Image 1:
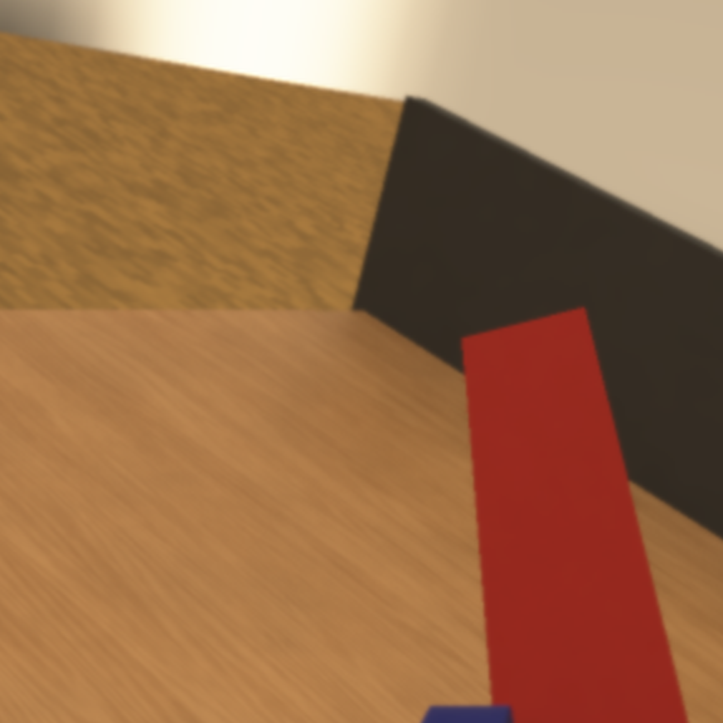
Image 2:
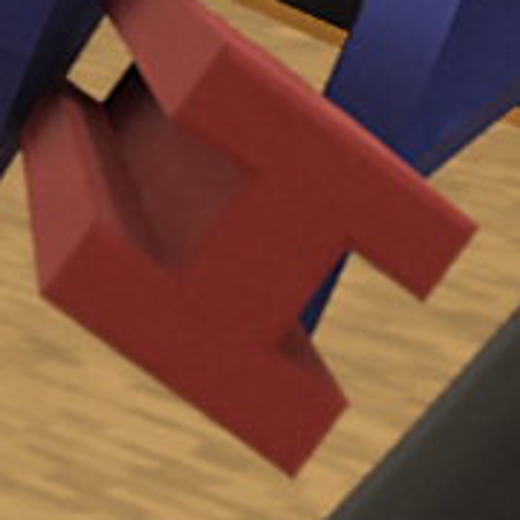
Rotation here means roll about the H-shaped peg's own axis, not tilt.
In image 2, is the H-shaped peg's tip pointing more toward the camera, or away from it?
toward
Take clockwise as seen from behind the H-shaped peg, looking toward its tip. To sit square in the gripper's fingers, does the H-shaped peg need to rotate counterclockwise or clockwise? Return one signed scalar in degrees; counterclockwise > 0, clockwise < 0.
-13
